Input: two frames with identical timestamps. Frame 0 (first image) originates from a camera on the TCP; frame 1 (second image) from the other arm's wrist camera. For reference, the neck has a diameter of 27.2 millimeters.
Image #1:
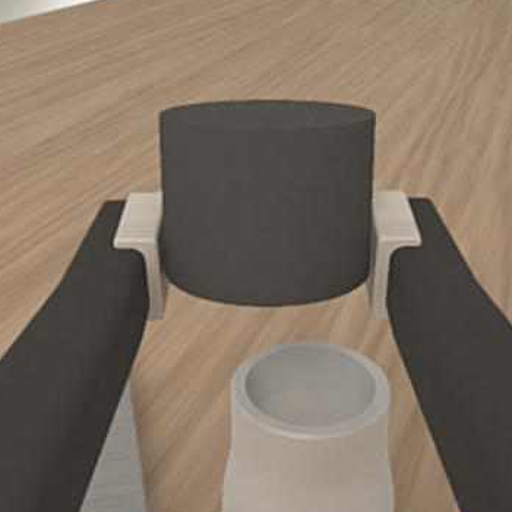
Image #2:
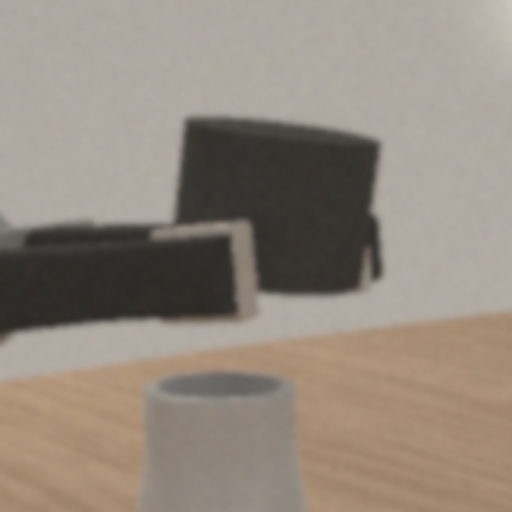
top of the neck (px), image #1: (310, 383)
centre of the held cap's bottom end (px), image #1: (267, 268)
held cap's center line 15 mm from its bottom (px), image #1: (267, 181)
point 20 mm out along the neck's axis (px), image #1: (312, 280)
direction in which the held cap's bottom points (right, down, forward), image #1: [0.00, 0.96, 0.27]
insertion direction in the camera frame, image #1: [0.01, 0.91, 0.41]
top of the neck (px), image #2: (219, 384)
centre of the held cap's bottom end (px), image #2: (265, 273)
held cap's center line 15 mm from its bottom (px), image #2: (275, 191)
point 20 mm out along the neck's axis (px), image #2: (218, 273)
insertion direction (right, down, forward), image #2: [0.00, 0.94, 0.34]
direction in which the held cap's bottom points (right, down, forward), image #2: [-0.12, 0.90, 0.42]
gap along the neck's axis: 20 mm
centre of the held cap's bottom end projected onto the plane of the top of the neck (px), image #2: (265, 380)
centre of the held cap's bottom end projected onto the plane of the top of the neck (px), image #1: (267, 366)

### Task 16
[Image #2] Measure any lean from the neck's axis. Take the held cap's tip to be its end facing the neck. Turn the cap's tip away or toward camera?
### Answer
toward

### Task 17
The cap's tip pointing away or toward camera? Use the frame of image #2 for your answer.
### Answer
away

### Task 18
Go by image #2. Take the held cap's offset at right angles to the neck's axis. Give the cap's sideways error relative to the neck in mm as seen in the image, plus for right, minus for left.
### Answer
+8 mm

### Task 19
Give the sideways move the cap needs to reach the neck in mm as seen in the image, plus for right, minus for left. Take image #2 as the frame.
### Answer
-8 mm

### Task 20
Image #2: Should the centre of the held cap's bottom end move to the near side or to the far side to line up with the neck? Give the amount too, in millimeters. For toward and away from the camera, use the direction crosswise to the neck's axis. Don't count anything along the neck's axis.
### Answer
3 mm to the near side

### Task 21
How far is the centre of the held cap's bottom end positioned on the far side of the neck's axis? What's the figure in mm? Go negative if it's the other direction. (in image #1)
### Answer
5

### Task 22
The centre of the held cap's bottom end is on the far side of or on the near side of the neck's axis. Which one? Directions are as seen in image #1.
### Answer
far side
